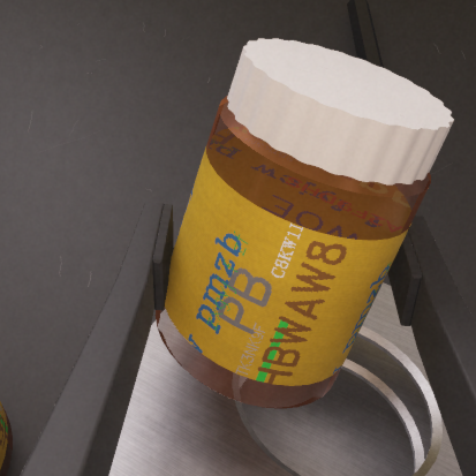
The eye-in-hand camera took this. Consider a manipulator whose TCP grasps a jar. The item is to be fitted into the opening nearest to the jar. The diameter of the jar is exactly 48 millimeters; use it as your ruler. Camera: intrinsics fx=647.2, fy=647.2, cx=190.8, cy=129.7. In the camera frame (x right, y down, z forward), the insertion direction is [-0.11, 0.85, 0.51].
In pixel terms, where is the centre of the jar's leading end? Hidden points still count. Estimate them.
x=244, y=336
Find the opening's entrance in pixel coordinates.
x=335, y=393
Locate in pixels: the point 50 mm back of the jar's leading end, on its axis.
x=311, y=168
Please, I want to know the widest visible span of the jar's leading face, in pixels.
177 px
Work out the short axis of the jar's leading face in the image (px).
111 px
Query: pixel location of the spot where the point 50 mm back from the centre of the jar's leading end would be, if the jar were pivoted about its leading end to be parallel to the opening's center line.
x=280, y=176
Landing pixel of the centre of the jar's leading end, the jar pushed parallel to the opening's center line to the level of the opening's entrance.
x=237, y=368
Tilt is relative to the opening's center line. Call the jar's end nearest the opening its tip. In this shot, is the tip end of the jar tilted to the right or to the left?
It's tilted to the left.
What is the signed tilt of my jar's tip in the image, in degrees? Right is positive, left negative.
-6.3°
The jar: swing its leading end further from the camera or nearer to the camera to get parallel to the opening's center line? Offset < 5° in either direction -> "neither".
Further
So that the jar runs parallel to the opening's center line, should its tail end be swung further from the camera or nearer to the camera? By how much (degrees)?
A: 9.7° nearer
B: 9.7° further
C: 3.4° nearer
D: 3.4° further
A
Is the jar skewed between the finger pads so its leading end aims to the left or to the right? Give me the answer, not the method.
Left
